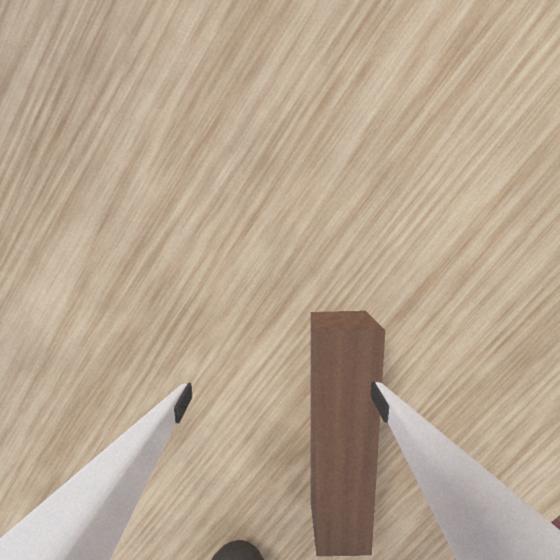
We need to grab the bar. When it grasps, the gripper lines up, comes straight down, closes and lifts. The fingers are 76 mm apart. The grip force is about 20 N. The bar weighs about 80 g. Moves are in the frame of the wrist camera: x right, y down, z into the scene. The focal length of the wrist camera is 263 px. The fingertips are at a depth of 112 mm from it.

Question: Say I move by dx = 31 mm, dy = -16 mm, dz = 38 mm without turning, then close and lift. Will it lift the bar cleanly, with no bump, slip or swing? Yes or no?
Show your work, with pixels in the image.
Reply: Open fingertips: (268, 333) and (402, 332)
Their height above the table: 6 mm
Way in: clear.
The fingers overlap it by 24 mm from their tips.
Width at the pads: 32 mm
Once gripped, the pads press on it head-on.
Weight: about 80 g
Center of mass: (341, 433), 59 mm horizontally from the middle of where it's gripped
The pads can hold that.
Answer: Yes
